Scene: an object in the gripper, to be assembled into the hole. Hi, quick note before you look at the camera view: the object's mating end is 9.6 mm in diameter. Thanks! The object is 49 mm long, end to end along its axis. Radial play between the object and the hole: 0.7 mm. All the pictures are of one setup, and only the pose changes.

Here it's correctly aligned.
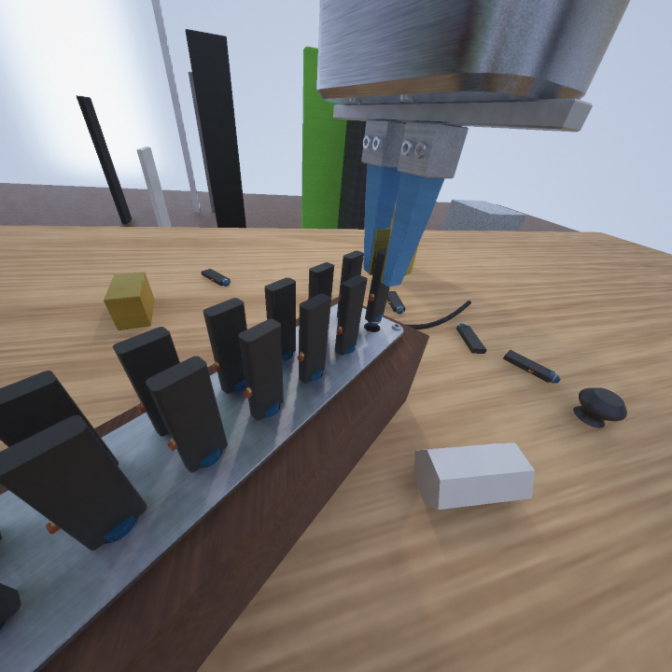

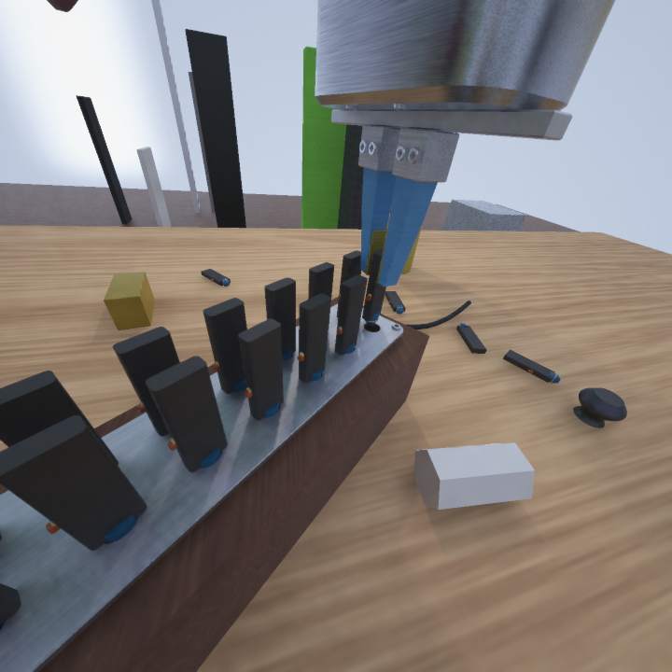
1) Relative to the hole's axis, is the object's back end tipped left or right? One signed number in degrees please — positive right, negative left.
0

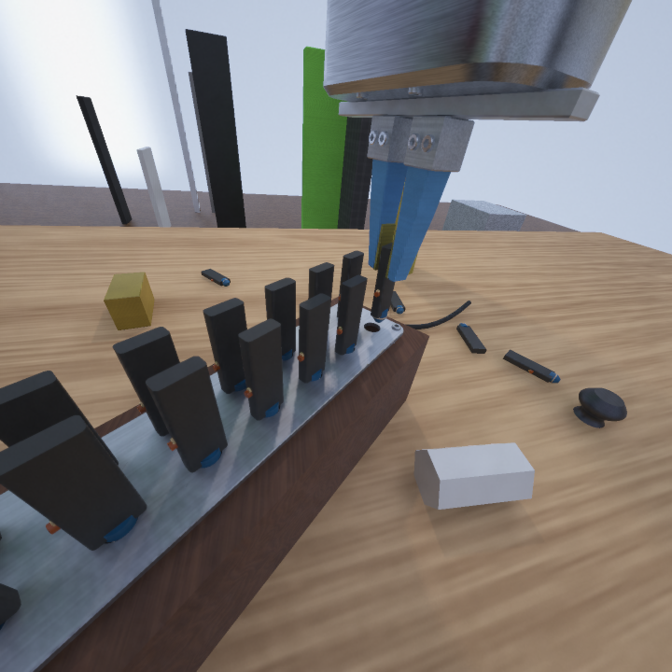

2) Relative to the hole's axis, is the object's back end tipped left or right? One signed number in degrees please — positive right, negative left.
-1

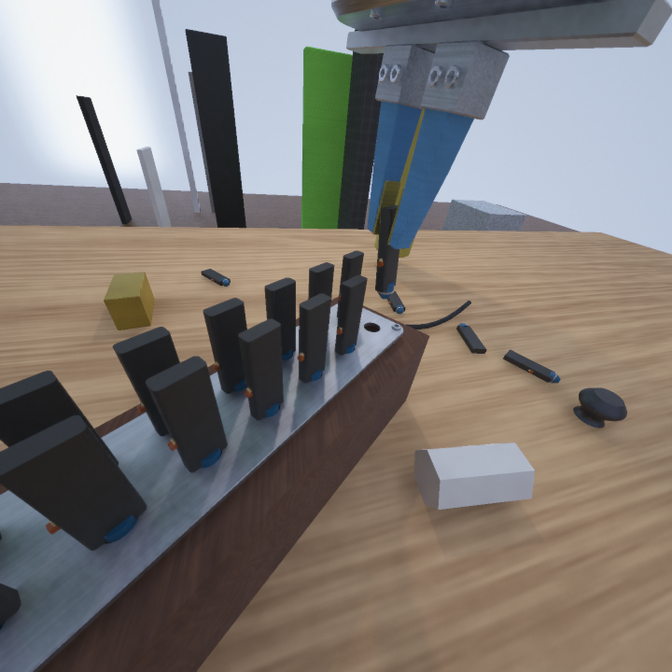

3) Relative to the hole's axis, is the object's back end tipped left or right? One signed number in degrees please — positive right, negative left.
-6

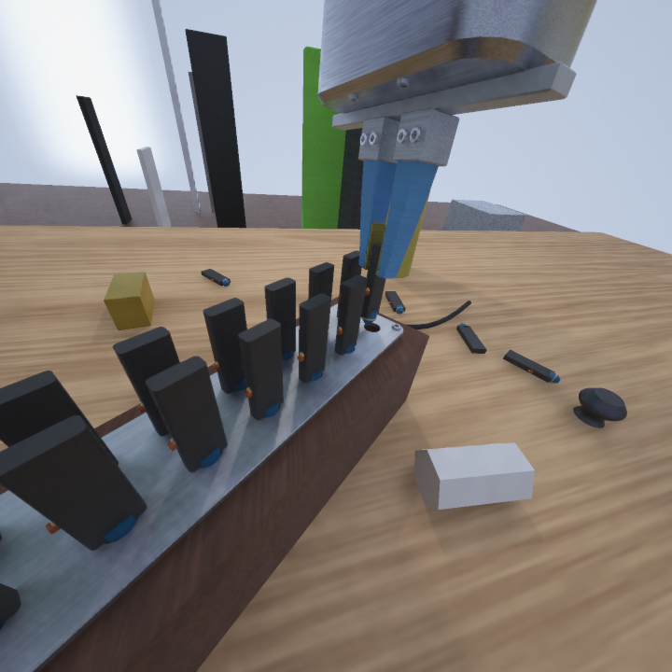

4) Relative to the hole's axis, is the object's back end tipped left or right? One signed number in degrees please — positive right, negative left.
0

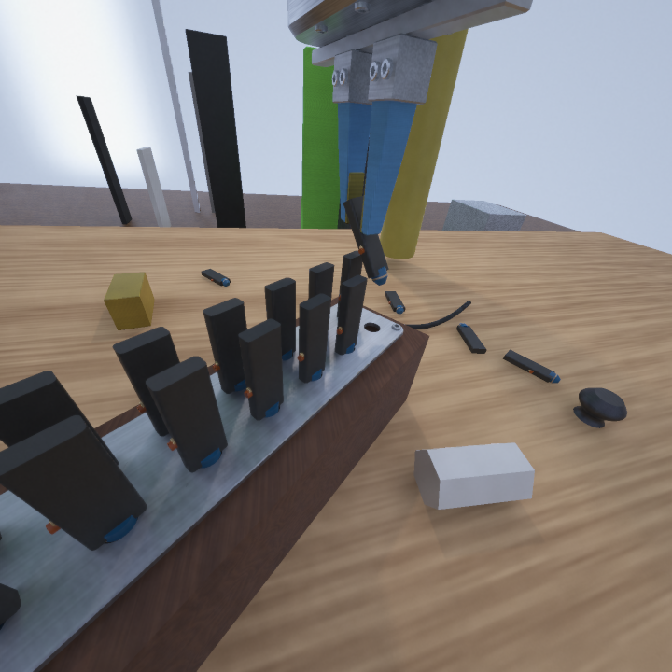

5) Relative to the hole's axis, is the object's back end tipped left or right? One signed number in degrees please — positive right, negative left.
-29

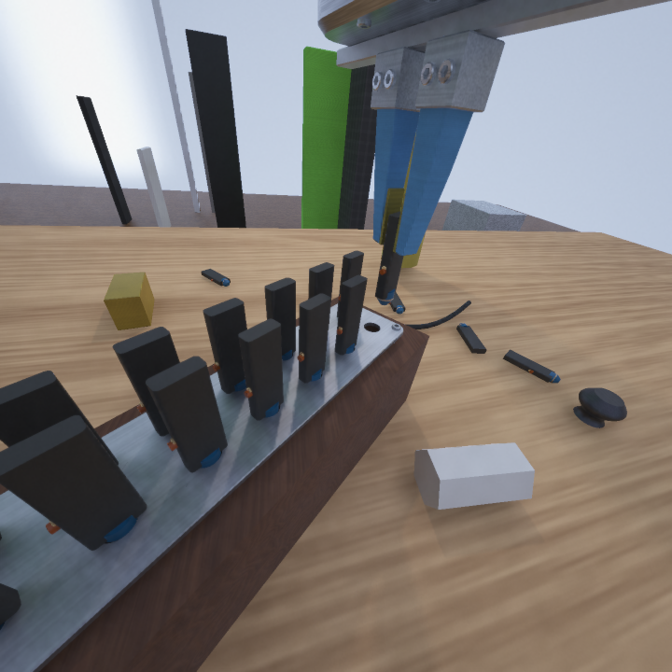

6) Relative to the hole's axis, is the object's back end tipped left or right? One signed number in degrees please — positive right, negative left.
-1
